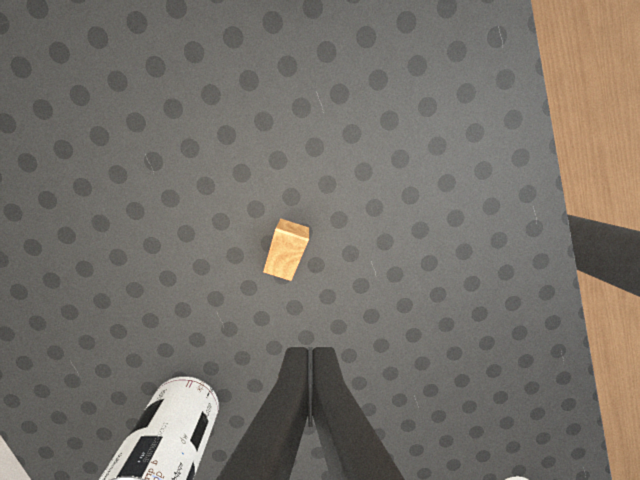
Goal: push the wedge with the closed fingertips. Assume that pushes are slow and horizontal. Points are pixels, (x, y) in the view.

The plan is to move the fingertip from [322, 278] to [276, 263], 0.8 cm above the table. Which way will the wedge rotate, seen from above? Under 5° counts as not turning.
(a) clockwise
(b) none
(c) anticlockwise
a
